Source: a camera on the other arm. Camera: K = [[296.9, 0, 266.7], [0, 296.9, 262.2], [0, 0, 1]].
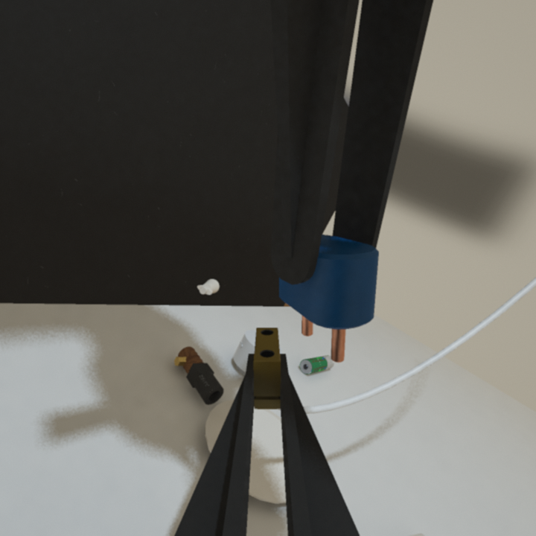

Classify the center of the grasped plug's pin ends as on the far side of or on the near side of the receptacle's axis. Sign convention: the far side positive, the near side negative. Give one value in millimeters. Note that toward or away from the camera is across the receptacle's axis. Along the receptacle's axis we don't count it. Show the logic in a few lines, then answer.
Tip at (321, 346), receptacle at (267, 342)
Gap along the axis ≈ 12.0 mm
Pushed straight in, it lands at (319, 375)
Its miss has a component of 30.6 px to the near side
Scale that way ≈ 1.34 px/mm
Offset = 30.6 / 1.34 = 22.8 mm
Answer: -22.8
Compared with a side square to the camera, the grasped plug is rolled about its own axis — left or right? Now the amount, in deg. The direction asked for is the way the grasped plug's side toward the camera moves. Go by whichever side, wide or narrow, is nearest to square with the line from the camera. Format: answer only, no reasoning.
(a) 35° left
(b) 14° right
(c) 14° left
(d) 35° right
d
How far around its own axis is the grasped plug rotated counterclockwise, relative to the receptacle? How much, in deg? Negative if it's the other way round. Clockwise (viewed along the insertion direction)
24
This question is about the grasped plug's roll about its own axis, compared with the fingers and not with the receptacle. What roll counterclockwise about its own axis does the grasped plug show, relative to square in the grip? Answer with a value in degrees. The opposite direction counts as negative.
-16
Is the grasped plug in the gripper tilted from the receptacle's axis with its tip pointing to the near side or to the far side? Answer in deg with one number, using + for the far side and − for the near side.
1
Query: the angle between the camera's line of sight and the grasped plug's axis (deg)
60°
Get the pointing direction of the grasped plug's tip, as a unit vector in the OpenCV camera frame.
[0.02, 0.97, 0.26]
